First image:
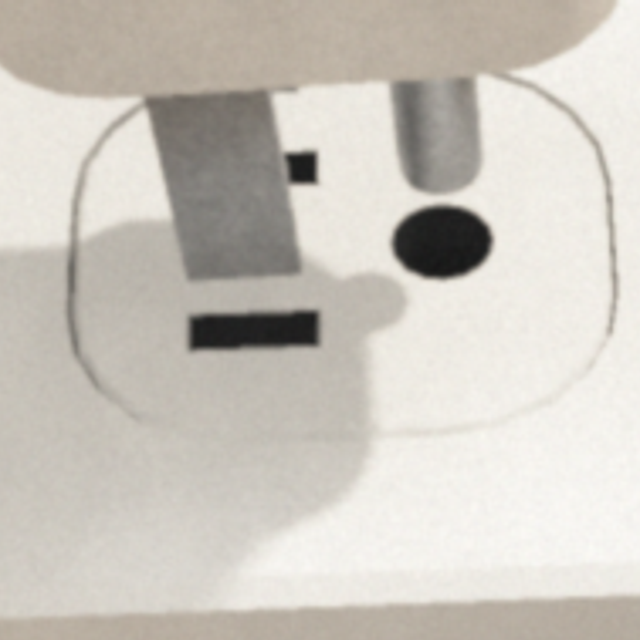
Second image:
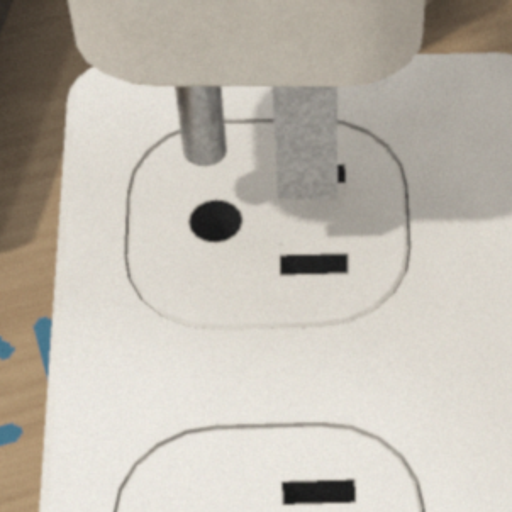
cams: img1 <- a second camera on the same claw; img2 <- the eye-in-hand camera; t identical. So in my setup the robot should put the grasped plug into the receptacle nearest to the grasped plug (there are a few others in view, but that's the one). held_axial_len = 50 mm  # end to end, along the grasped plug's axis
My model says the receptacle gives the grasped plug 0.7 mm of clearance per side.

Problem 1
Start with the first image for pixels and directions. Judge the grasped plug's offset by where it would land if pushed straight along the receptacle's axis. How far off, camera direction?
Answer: 2.5 mm too close to the camera.
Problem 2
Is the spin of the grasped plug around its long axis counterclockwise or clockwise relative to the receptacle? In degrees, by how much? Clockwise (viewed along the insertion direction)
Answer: 0°
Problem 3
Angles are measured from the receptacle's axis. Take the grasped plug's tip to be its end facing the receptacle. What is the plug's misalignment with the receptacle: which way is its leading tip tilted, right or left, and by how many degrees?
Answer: Right, 2 degrees
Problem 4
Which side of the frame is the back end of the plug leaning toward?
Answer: Left
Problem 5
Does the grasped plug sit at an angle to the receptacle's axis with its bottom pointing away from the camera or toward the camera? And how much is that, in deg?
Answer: away, 5°
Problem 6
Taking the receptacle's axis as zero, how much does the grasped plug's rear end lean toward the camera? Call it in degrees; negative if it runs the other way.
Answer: 5
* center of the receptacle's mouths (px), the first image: (342, 245)
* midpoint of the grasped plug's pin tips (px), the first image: (336, 173)
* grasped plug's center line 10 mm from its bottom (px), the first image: (315, 38)
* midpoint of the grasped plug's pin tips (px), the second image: (259, 154)
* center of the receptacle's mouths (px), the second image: (267, 219)
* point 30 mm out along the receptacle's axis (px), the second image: (243, 3)
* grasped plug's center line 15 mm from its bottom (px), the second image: (252, 35)
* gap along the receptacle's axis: 7.7 mm
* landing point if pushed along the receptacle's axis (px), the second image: (265, 202)
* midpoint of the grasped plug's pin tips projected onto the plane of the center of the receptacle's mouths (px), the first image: (347, 276)
